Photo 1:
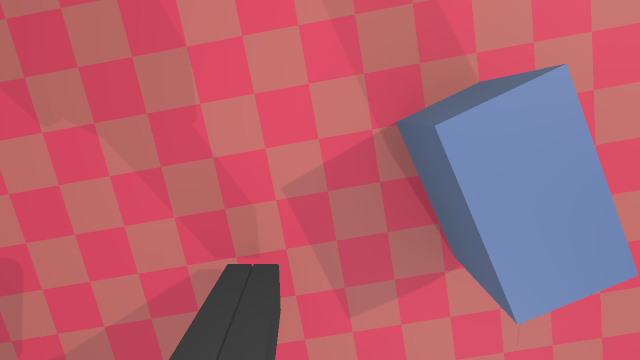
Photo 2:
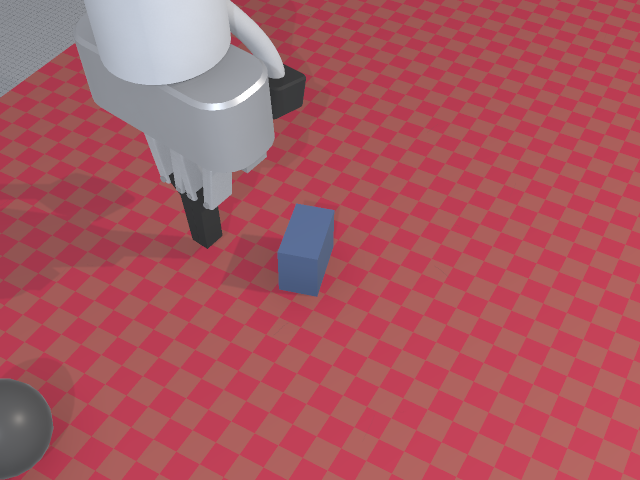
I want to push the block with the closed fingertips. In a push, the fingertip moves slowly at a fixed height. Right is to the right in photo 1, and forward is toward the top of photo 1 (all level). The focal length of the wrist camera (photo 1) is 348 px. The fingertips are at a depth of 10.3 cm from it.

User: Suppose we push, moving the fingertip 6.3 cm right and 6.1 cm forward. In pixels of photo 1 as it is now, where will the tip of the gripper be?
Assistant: (484, 74)

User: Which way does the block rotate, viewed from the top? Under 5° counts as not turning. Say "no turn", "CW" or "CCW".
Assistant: CW

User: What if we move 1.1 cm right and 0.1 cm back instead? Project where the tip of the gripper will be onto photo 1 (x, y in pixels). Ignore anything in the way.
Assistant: (291, 292)

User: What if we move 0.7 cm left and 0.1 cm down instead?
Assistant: (230, 287)
